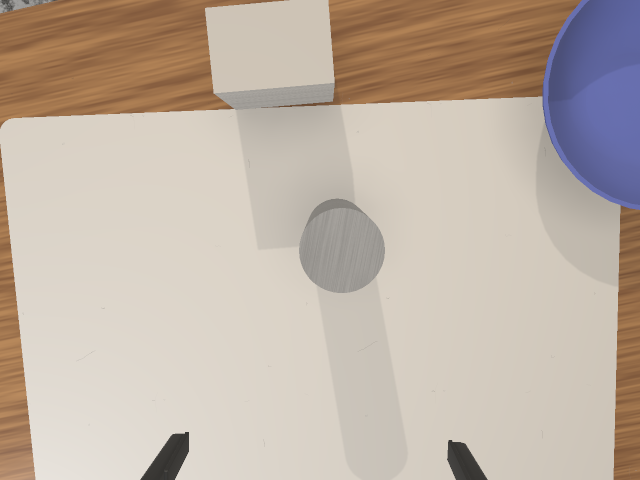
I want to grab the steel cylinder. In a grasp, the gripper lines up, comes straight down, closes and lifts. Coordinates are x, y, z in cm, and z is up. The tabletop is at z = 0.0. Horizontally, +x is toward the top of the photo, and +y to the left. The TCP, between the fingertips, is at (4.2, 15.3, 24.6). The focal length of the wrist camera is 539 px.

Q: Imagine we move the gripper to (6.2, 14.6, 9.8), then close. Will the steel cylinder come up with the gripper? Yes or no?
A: No
